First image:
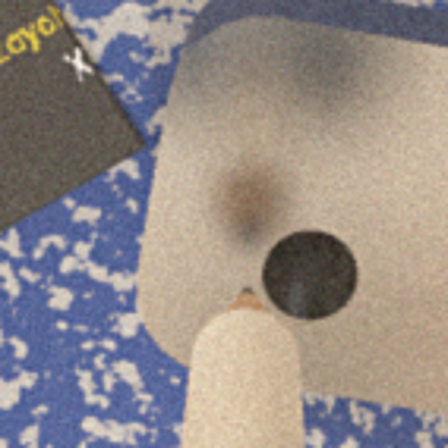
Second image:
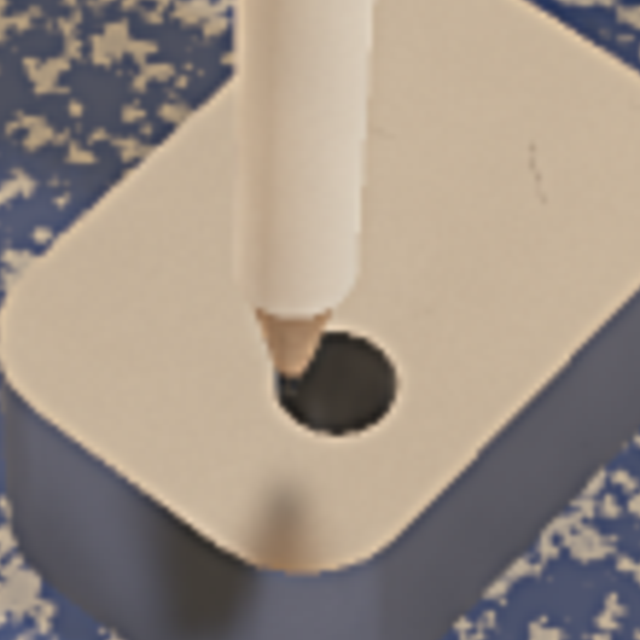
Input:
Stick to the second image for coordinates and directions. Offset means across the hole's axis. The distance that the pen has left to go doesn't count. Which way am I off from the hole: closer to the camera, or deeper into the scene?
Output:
Closer to the camera.
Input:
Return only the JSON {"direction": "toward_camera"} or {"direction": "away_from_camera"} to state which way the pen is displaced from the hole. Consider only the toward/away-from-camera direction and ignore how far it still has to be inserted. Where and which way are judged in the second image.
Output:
{"direction": "toward_camera"}
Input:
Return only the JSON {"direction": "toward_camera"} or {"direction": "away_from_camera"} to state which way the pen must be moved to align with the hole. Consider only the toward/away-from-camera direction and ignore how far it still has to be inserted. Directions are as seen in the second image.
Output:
{"direction": "away_from_camera"}
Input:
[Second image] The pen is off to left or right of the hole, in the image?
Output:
Left
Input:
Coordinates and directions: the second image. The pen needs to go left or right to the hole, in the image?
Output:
Right
